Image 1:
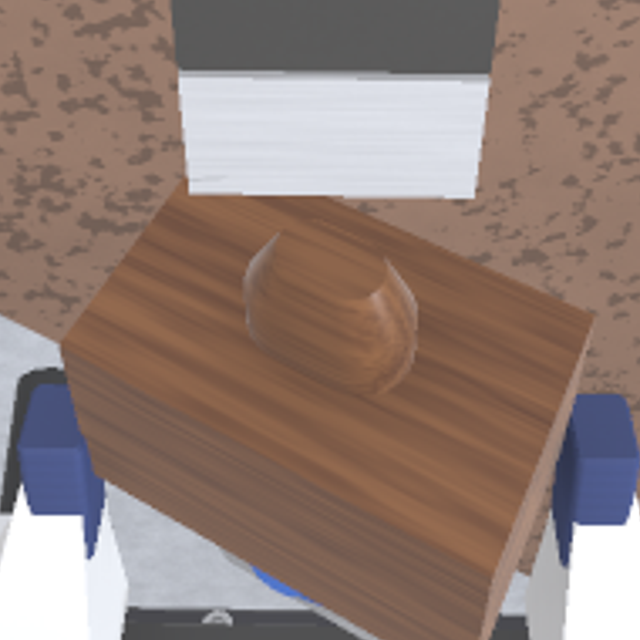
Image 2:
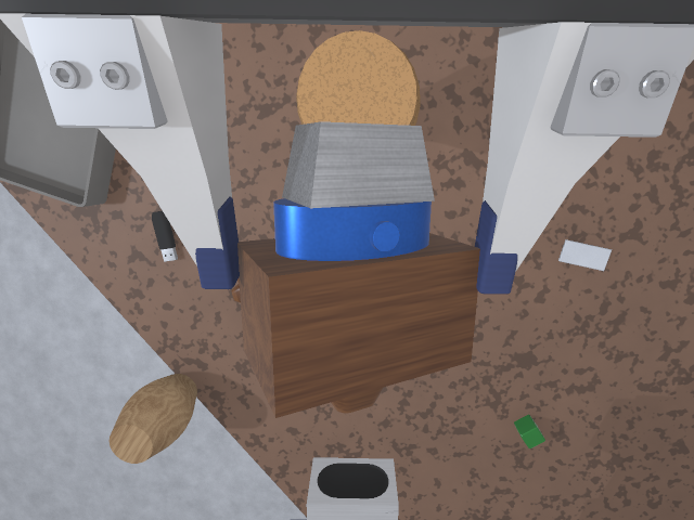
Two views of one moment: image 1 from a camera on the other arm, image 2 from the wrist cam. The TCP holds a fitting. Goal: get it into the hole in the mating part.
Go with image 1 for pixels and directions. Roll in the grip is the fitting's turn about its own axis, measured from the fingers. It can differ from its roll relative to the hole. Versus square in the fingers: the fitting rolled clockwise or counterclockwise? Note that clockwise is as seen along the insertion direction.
Counterclockwise
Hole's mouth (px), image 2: (353, 479)
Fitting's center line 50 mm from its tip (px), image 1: (329, 475)
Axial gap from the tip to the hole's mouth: 25.0 mm

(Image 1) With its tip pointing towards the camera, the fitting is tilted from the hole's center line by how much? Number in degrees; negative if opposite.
0
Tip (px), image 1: (330, 258)

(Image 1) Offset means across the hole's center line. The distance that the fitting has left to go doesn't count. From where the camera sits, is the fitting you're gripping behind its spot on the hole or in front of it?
Behind
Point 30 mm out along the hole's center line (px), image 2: (354, 390)
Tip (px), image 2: (354, 402)
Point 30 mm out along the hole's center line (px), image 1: (330, 300)
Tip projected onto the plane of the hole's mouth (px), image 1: (332, 104)
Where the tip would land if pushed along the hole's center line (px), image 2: (353, 474)
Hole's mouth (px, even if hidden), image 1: (332, 120)

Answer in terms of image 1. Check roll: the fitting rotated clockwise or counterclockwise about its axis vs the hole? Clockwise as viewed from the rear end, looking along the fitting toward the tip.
Counterclockwise

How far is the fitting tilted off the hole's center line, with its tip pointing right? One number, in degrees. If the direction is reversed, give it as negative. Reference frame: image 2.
0

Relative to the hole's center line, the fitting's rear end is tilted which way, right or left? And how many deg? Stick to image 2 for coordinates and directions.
0°
